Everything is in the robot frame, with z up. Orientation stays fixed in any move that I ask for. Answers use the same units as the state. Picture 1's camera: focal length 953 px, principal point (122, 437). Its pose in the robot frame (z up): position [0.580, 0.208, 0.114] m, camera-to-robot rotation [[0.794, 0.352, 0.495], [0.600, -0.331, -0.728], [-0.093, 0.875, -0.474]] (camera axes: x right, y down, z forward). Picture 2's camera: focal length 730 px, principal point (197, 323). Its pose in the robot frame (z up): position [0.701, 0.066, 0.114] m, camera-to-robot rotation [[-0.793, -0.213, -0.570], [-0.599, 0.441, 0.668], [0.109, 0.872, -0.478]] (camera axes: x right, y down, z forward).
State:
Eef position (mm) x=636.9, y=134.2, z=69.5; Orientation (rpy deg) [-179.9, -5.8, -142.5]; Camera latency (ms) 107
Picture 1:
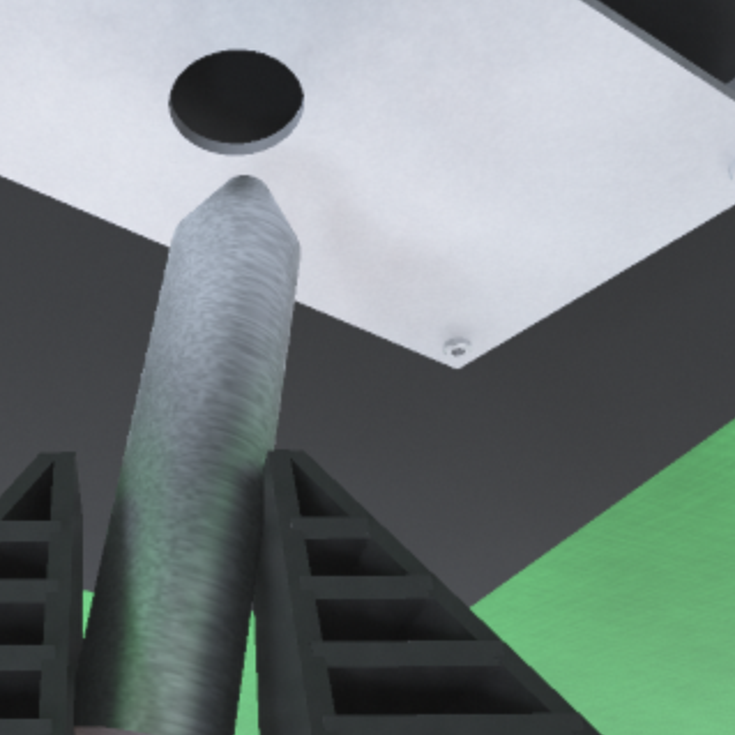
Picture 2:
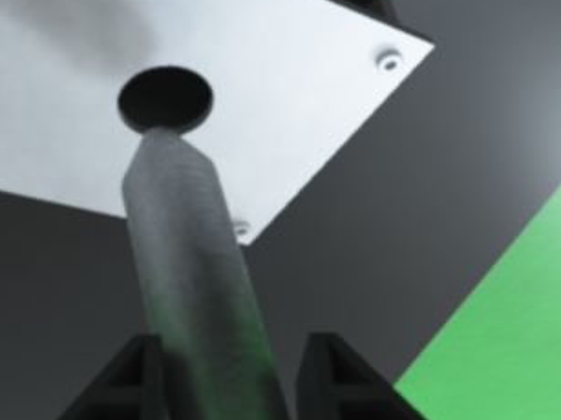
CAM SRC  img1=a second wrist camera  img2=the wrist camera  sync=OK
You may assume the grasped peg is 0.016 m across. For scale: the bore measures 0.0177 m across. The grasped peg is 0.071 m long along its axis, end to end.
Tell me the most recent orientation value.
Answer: [-179.9, -5.8, -142.5]
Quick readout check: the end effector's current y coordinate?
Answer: 134.2 mm
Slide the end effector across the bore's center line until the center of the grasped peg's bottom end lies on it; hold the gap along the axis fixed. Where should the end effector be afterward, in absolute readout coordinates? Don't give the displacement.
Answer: x=633.1, y=135.7, z=69.5
